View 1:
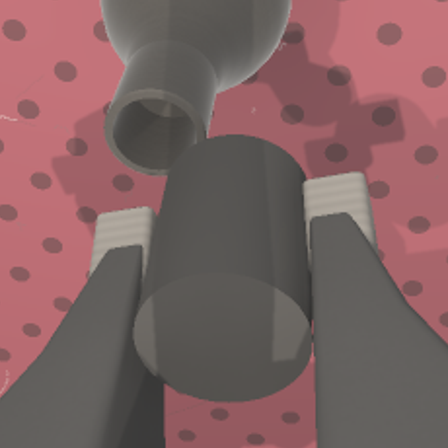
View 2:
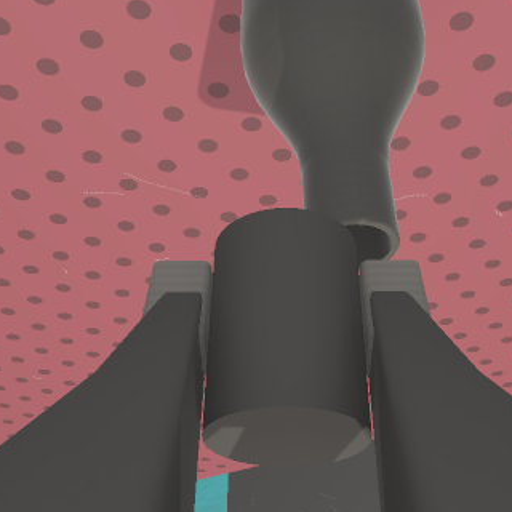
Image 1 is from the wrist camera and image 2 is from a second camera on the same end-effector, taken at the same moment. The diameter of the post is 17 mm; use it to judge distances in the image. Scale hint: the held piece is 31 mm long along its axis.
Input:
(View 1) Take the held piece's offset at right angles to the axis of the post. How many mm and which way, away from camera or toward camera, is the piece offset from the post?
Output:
3 mm away from the camera.
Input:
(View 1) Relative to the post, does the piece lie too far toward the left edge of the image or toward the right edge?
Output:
It lies too far toward the right edge.
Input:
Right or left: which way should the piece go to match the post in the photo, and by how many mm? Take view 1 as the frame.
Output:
Left, 15 mm
